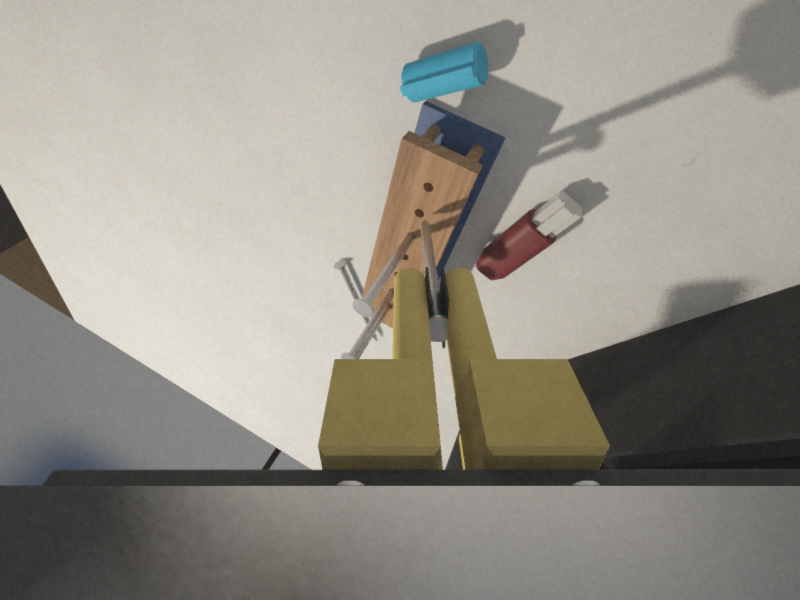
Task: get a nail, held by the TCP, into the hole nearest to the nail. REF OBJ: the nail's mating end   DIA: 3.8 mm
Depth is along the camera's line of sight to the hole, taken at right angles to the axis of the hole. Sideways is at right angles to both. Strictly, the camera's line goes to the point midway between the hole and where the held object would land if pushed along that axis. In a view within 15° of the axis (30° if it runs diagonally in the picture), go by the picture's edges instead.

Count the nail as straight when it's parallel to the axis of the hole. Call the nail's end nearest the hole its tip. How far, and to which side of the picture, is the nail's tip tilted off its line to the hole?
15.2° to the left
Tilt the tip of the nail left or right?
Right
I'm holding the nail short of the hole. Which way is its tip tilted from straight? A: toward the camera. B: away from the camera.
B
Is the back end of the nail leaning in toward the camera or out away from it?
toward
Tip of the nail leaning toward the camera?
No
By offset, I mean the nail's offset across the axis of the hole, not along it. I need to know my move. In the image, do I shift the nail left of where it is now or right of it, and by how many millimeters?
Left of it, 3 mm
